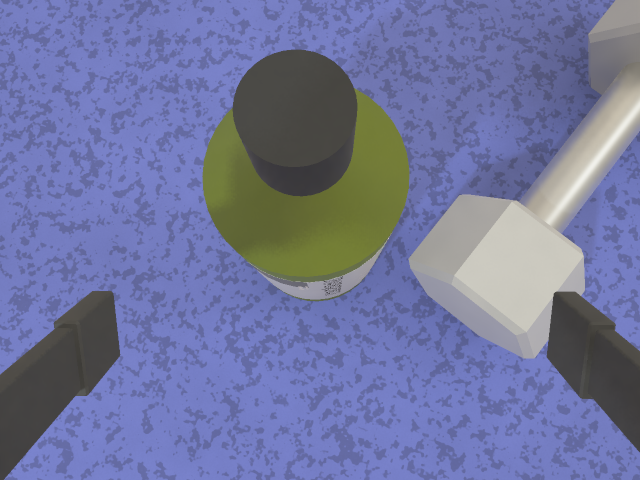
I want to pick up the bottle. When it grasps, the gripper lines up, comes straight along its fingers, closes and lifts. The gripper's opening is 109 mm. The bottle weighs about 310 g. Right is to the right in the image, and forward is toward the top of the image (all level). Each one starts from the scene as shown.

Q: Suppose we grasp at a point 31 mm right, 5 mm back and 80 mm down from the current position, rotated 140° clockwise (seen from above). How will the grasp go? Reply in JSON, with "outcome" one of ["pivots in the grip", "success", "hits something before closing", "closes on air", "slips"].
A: {"outcome": "hits something before closing"}

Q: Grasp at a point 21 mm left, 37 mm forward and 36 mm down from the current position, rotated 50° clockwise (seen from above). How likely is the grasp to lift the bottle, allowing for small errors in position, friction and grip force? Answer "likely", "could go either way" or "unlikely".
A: likely

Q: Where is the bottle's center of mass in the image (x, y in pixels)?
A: (311, 209)

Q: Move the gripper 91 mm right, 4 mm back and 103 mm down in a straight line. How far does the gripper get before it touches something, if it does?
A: All the way

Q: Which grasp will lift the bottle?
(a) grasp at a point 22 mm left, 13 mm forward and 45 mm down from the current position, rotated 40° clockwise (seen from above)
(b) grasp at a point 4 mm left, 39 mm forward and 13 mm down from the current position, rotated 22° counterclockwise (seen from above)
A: (b)
